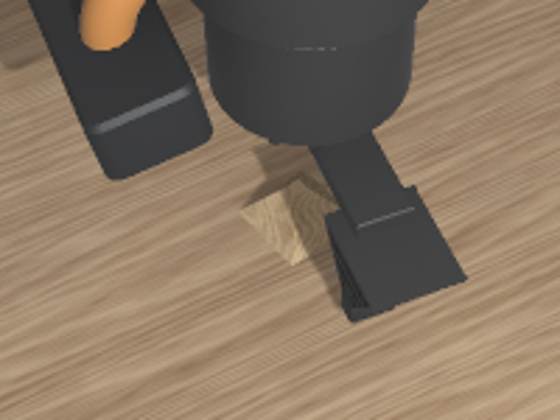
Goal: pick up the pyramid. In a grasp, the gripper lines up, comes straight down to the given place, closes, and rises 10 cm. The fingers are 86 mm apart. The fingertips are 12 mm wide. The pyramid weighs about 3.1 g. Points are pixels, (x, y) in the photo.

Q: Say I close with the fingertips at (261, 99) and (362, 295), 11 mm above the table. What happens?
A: It slips out of the fingers as they lift.
